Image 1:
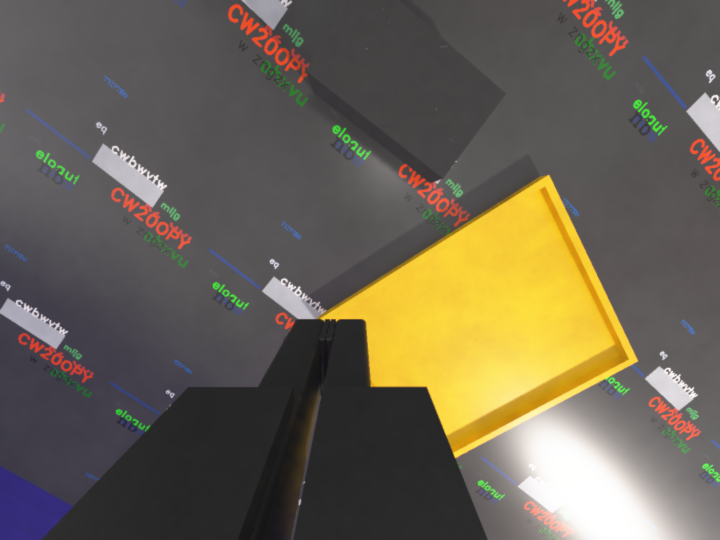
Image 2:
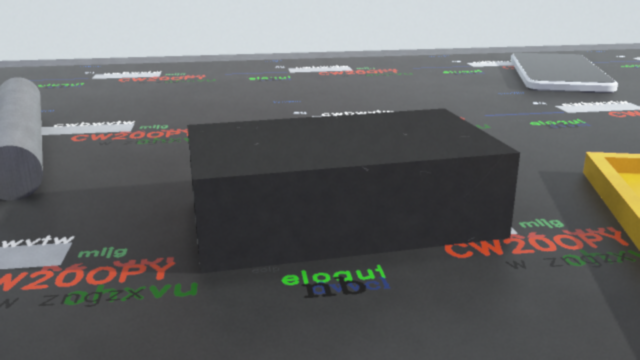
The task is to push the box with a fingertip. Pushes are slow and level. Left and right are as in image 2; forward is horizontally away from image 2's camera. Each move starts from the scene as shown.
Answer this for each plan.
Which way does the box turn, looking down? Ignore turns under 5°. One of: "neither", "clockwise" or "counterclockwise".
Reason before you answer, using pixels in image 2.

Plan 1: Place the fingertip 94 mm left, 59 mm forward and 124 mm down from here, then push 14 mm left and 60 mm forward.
Center of mass: (340, 178)
Path: (286, 216) to (260, 156)
Looking along the push, its line passes 34 mm left of the center of mass.
Pushing on the left turns it clockwise.
Answer: clockwise

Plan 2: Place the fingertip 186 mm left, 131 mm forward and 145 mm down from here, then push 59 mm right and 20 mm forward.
Center of mass: (340, 178)
Path: (85, 192) to (226, 175)
Looking along the push, its line passes 41 mm left of the center of mass.
Pushing on the left turns it clockwise.
Answer: clockwise

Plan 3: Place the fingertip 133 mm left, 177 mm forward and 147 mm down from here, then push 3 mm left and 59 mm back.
Center of mass: (340, 178)
Path: (222, 163) to (194, 209)
Looking along the push, its line passes 61 mm right of the center of mass.
Pushing on the right turns it counterclockwise.
Answer: counterclockwise

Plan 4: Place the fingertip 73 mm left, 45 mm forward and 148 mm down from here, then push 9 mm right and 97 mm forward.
Center of mass: (340, 178)
Path: (352, 305) to (362, 190)
Looking along the push, its line passes 9 mm right of the center of mass.
Pushing on the right turns it counterclockwise.
Answer: counterclockwise
